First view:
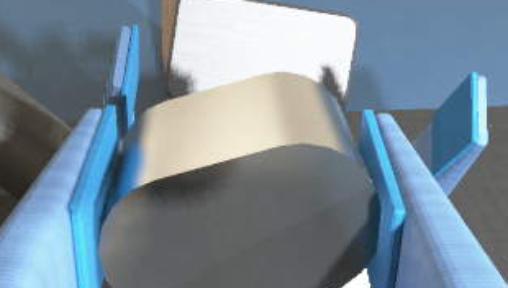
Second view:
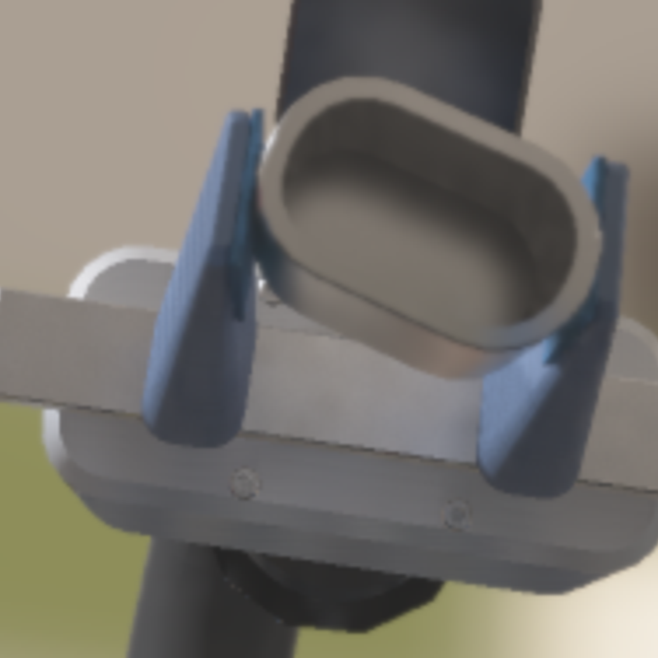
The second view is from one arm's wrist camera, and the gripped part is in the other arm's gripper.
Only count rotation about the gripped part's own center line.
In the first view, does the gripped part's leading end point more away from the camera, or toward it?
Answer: away

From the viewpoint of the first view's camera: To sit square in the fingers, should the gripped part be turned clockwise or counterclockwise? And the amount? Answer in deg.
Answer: 17° clockwise
